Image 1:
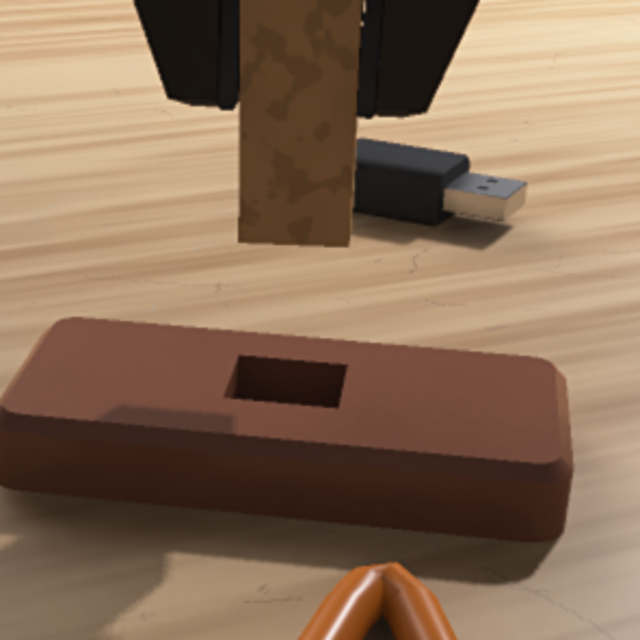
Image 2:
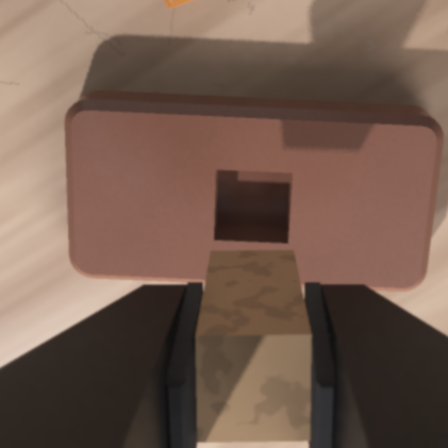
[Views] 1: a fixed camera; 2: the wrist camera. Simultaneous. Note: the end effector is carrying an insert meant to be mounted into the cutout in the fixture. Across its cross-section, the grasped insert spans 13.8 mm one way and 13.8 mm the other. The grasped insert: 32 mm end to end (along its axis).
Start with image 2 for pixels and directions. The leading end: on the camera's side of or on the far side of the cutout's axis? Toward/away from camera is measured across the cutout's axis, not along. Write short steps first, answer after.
Image 2: leading end at (252, 289), cutout at (252, 207)
Image 1: leading end at (297, 221), cutout at (287, 380)
Let g be the gap along the axis, d the offset away from image 2's camera, and s the offset to the right in image 2
s ≈ 0.5 mm
In image 2 it looks 13.8 mm out along the axis: 0.38 g + 0.93 d = 13.8
In image 1 it looks 20.2 mm out along the axis: 0.92 g + 0.39 d + 0.03 s = 20.2
Solving: g = 18.9 mm, d = 7.1 mm
=> far side
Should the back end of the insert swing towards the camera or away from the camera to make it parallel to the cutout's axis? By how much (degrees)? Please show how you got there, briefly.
If it were straight, the insert would be seen about 29° from end-on
It's seen about 22° from end-on
Its back end leans 29 - 22 = 7° towards the camera, so its leading end points away from the camera
=> 7° away
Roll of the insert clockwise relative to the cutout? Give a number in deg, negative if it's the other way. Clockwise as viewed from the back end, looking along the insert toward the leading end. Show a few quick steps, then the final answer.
Across its leading end, its midline runs from (211, 290) to (293, 289)
Matched to the cutout, that would run from (211, 288) to (293, 291)
So it's rolled about 3° counterclockwise
=> -3
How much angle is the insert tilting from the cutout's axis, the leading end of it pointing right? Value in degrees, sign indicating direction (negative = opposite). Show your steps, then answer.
Leading end at (252, 289)
30 mm back along its center line: (253, 381)
If it were straight, that would be at (248, 409)
The difference has a component of 4.2 px right
At about 8.06 px/mm, that's 4.2 / 8.06 = 0.5 mm
Its back end leans asin(0.5 / 30) = 1° that way, so its leading end points left
=> -1
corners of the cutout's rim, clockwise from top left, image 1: (238, 354), (348, 364), (338, 408), (222, 398)
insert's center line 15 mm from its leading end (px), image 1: (300, 108)
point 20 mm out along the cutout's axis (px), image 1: (296, 231)
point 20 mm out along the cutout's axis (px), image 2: (250, 253)
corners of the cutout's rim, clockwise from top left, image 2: (215, 169), (292, 173), (288, 243), (213, 240)
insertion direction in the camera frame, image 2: [0.00, -0.27, 0.96]
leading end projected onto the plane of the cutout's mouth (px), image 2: (254, 241)
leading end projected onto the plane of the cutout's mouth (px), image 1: (288, 359)
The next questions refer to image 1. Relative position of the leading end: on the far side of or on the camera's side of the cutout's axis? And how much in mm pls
7.2 mm to the far side
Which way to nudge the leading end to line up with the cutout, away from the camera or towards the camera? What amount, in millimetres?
7.2 mm towards
